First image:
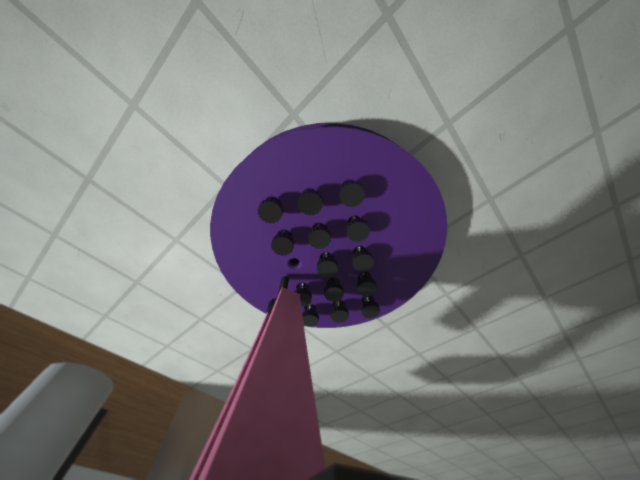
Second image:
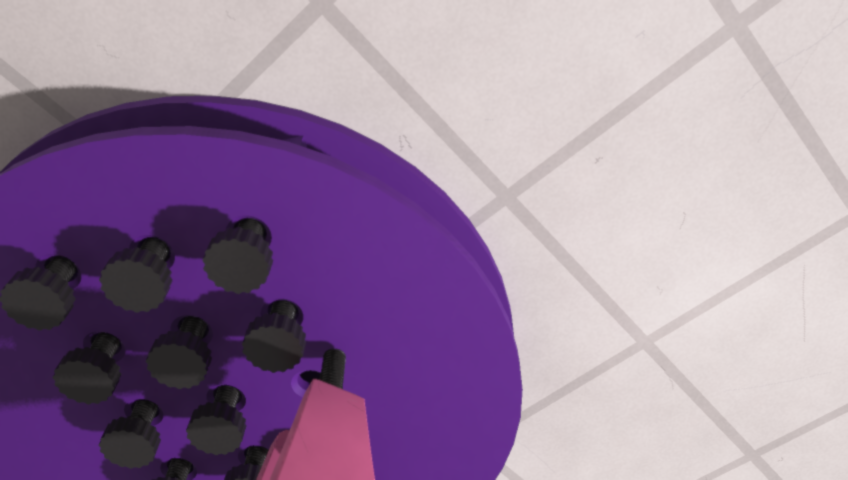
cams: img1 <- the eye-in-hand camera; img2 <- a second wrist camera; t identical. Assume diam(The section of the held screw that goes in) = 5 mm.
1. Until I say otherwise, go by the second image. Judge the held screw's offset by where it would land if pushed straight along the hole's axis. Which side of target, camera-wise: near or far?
Near.
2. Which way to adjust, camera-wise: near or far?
Far.
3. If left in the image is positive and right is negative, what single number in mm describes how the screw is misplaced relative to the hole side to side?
-4.0 mm
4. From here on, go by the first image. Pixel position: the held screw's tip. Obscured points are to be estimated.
(285, 278)
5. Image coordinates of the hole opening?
(294, 263)
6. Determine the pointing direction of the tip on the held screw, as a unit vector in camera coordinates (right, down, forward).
[0.02, -0.51, 0.86]
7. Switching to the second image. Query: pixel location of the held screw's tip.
(334, 356)
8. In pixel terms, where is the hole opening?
(311, 384)
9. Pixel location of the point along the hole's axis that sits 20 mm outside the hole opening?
(297, 455)
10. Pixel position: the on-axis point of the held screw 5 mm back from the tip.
(332, 372)
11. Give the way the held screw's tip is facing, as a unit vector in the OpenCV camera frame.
[-0.02, -0.55, 0.84]
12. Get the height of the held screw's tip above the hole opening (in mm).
2.1
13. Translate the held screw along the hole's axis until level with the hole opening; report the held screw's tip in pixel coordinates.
(335, 349)
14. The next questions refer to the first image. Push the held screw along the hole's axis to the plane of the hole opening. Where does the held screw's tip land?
(285, 276)
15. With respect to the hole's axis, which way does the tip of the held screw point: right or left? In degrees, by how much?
1 degree right
